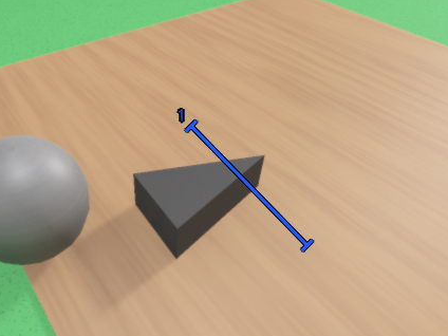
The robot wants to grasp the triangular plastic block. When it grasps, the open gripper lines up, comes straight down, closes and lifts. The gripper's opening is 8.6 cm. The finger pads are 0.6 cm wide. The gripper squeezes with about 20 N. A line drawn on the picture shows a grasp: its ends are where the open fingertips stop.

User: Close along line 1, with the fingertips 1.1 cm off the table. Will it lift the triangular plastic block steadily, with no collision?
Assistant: Yes
